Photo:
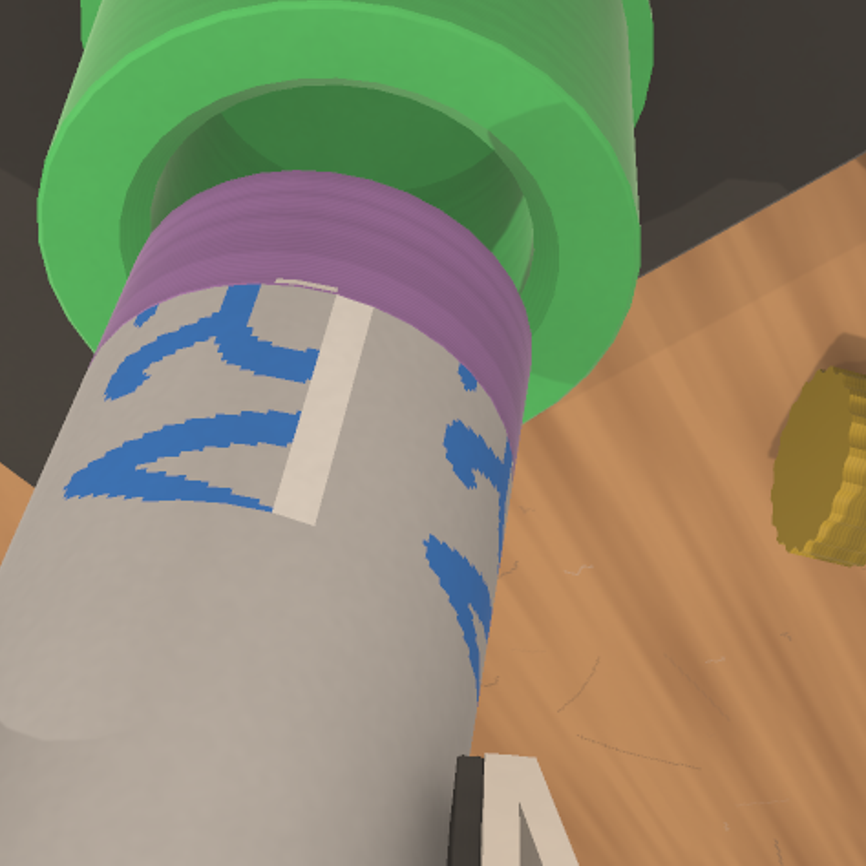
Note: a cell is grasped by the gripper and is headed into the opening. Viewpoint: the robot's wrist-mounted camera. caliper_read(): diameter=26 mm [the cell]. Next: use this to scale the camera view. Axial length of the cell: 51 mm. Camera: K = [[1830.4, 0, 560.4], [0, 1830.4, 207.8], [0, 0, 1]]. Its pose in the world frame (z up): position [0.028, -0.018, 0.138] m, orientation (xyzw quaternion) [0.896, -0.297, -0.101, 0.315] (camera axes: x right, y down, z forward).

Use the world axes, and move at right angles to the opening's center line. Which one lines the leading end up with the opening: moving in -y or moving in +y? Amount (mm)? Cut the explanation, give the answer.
-y, 1 mm
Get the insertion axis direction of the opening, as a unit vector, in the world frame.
[0.00, 0.00, -1.00]
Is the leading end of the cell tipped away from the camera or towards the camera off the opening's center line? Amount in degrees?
0°
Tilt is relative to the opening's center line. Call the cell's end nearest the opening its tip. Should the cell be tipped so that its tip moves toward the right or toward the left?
Its tip should move toward the left.
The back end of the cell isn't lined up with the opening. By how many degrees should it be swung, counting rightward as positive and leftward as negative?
+6°
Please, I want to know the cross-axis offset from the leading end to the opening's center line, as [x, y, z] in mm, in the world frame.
[-1.2, -1.1, 0.0]
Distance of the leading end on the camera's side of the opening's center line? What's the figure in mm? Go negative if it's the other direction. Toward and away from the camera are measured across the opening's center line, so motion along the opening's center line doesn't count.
2
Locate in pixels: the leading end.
(331, 331)
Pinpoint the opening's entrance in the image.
(340, 258)
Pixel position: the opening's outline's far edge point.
(322, 394)
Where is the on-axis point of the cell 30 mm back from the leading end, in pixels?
(218, 716)
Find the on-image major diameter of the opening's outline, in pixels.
388 px
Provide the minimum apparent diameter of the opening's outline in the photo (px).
292 px
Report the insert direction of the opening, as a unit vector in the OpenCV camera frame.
[-0.01, -0.62, 0.78]
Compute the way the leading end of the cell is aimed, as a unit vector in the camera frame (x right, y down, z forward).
[0.09, -0.60, 0.79]
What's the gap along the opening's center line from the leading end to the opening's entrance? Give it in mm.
9 mm
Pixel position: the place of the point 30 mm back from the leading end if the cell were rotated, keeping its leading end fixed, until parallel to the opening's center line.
(277, 727)
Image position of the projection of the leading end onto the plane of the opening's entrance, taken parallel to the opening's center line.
(343, 240)
